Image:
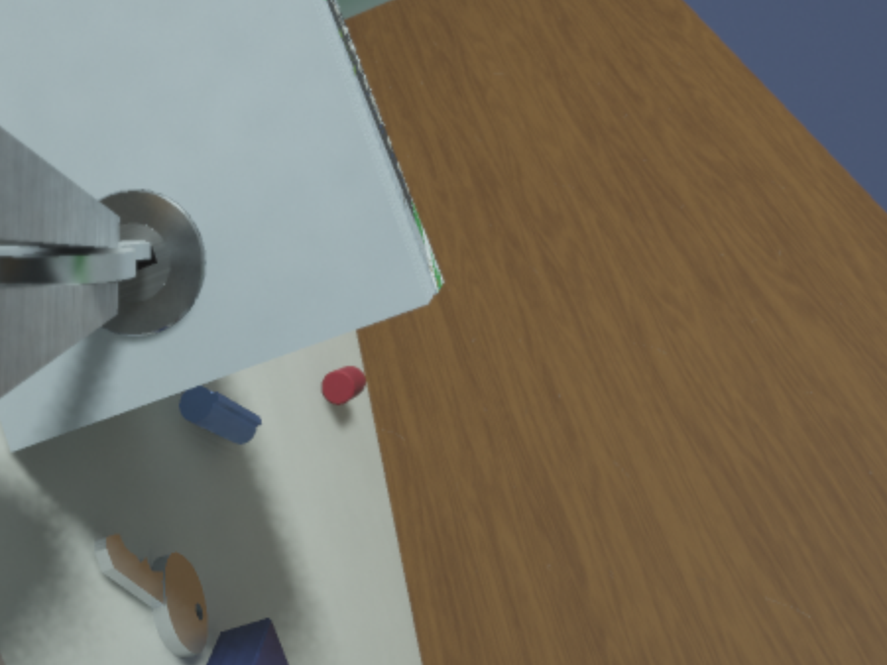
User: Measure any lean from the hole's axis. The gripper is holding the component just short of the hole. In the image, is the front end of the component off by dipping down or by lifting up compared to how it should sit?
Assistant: up
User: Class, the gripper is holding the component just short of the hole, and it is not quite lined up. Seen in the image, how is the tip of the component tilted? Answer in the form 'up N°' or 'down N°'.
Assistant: up 2°
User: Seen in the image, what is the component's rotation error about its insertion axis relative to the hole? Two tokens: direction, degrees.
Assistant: clockwise 21
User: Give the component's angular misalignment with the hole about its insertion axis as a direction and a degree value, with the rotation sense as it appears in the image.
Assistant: clockwise 21 deg
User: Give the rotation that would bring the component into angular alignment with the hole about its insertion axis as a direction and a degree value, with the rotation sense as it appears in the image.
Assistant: anticlockwise 21 deg
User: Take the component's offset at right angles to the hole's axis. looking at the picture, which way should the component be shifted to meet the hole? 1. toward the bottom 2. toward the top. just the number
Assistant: 1
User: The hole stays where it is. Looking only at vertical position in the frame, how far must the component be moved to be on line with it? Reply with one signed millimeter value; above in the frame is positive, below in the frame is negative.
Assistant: -2 mm
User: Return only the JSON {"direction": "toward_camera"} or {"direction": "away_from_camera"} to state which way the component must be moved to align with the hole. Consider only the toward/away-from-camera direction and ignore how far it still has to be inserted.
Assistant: {"direction": "away_from_camera"}
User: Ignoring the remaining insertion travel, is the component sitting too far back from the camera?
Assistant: No.
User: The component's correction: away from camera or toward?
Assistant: Away from the camera.
